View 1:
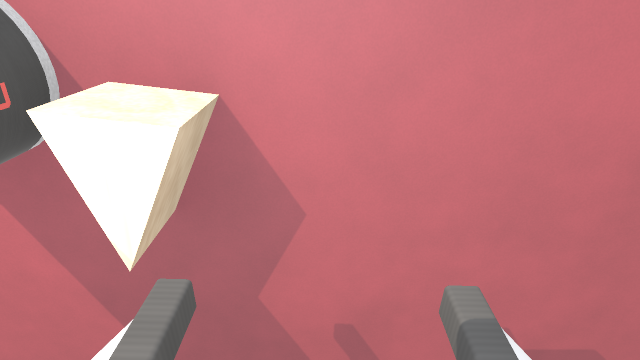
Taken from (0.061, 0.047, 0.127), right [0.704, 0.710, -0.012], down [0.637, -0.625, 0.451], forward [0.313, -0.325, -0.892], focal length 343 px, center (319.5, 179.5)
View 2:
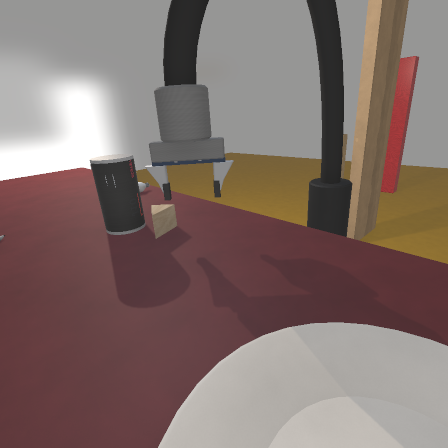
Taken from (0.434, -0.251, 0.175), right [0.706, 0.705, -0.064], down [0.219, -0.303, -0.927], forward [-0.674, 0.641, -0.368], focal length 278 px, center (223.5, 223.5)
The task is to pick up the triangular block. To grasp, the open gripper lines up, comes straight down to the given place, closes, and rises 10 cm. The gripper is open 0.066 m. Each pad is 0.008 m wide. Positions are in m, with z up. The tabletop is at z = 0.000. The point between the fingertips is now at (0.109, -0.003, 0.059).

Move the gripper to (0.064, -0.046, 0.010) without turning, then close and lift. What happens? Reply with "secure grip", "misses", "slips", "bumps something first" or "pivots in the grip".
secure grip

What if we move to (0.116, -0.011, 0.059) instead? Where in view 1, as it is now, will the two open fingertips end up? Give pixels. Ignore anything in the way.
(199, 321) and (432, 327)

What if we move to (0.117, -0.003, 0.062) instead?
(216, 317) and (461, 323)
